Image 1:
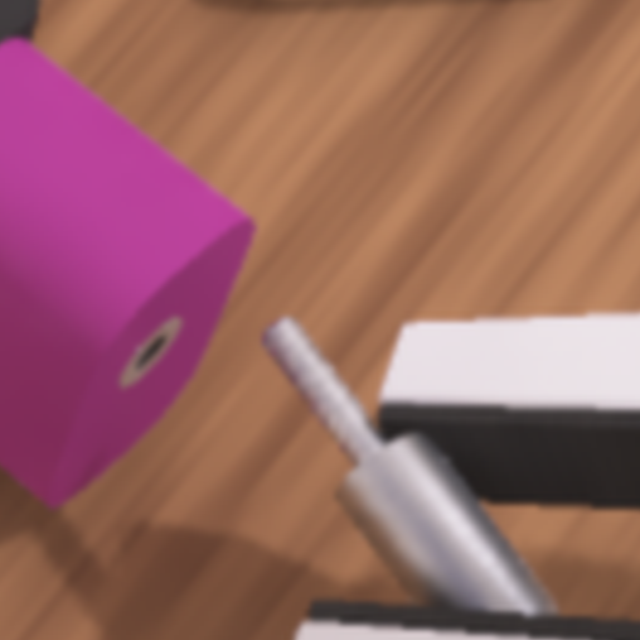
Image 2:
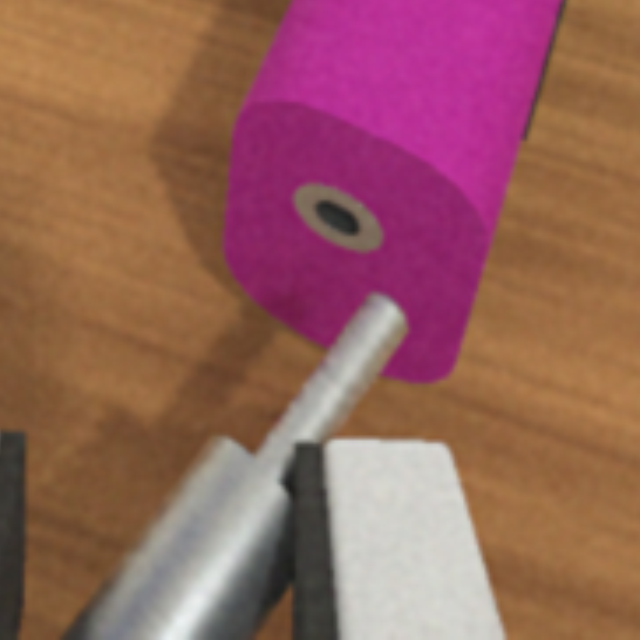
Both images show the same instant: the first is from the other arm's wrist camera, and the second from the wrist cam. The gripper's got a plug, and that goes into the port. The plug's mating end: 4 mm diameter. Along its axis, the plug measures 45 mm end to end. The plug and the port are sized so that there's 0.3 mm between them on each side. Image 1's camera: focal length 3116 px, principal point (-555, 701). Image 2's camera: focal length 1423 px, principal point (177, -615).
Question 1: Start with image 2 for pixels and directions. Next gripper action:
Tilt the plug's tail end 15.4° right, pivoting on its tip. Move the plug 6.9 mm left and 6.5 mm to the far side. Then slide it straight in.
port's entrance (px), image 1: (150, 352)
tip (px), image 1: (275, 327)
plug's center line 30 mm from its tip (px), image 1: (454, 564)
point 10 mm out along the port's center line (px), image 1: (226, 414)
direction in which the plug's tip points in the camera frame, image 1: [-0.47, -0.80, 0.38]
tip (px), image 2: (391, 308)
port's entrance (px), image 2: (337, 217)
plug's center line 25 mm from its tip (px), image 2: (200, 579)
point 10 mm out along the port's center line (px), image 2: (297, 321)
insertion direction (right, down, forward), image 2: [0.44, -0.47, 0.77]
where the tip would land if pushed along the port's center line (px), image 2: (421, 220)
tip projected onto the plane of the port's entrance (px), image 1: (212, 277)
